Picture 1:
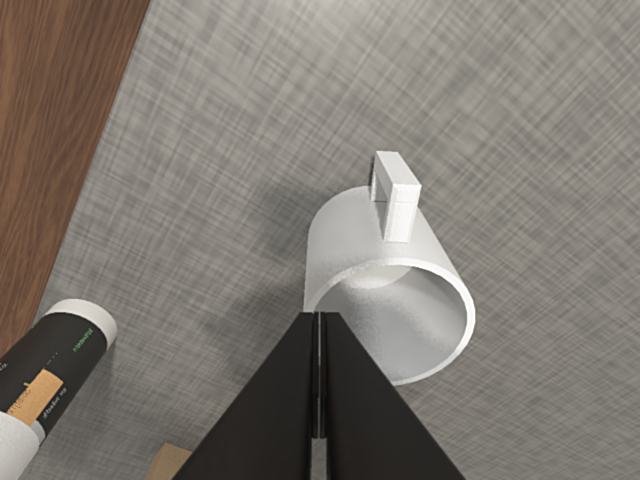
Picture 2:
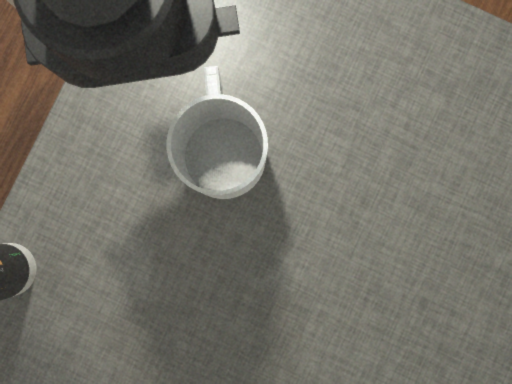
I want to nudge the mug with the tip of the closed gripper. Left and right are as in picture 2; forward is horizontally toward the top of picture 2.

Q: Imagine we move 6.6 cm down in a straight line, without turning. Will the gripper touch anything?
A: No.
